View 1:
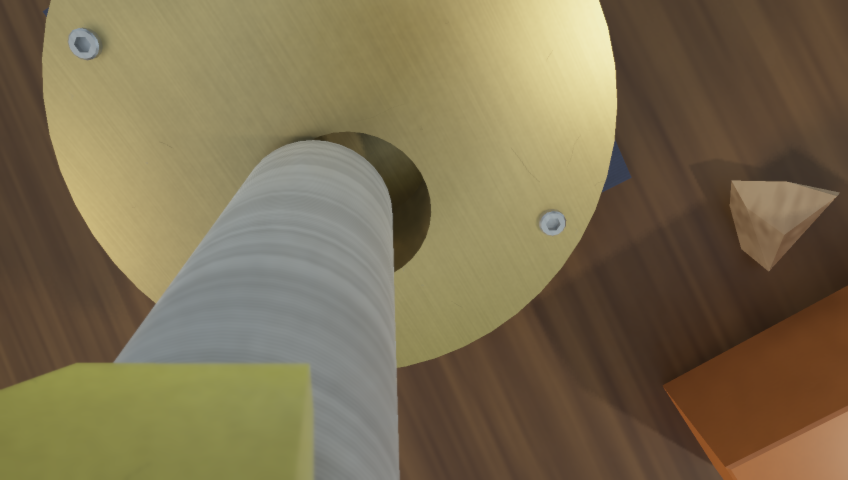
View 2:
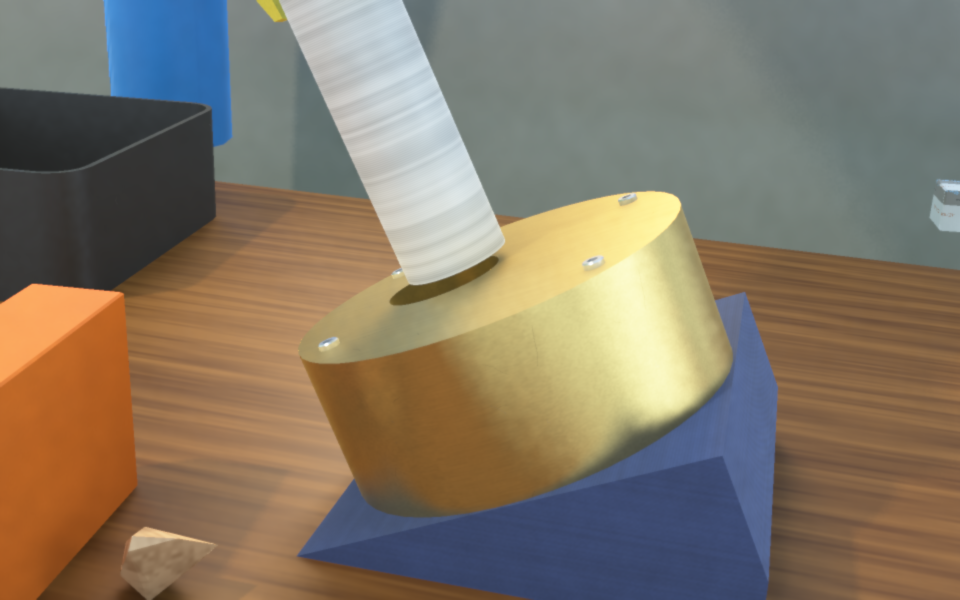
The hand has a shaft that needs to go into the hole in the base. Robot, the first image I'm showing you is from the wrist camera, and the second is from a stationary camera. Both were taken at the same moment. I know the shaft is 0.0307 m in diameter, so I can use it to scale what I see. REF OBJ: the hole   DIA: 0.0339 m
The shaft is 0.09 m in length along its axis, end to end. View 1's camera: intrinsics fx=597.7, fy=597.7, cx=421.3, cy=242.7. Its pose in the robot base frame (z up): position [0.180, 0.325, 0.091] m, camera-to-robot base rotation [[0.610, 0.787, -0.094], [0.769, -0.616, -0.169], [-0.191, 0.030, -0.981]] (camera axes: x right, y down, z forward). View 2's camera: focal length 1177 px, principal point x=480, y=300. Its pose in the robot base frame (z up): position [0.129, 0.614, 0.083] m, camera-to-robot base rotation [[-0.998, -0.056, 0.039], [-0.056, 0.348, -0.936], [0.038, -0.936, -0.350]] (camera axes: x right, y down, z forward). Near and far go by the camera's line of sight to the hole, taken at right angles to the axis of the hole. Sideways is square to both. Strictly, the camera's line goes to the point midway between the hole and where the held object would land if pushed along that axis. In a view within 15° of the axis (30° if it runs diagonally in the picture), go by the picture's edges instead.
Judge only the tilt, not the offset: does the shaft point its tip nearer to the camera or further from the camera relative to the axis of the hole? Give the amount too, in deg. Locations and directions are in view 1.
Further, 1.0°
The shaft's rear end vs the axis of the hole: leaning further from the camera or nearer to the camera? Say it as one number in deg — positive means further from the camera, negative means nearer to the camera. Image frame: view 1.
-1.0
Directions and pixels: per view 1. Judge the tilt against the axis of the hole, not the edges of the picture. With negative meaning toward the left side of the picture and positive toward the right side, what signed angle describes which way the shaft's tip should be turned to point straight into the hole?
+2.3°
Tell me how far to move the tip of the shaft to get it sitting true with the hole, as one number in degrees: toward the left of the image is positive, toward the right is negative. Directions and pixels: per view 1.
-2.3°
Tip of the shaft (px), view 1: x=317, y=213
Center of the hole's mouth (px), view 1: x=350, y=211
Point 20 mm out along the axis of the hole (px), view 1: x=340, y=249
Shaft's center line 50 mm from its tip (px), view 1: x=276, y=349
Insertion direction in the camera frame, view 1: [-0.01, -0.40, 0.92]
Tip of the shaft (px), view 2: x=456, y=260
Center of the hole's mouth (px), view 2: x=443, y=280
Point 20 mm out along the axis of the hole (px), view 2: x=417, y=216
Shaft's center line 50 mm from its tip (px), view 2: x=385, y=100
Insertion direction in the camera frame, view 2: [0.36, 0.90, 0.23]
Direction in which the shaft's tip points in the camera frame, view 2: [0.39, 0.88, 0.26]
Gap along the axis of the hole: 3.3 mm
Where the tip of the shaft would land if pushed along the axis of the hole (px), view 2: x=460, y=270
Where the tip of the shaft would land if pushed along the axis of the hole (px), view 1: x=319, y=208
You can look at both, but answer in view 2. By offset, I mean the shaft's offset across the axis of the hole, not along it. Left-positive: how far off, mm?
-5.5 mm
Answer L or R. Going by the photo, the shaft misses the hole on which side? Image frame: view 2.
R
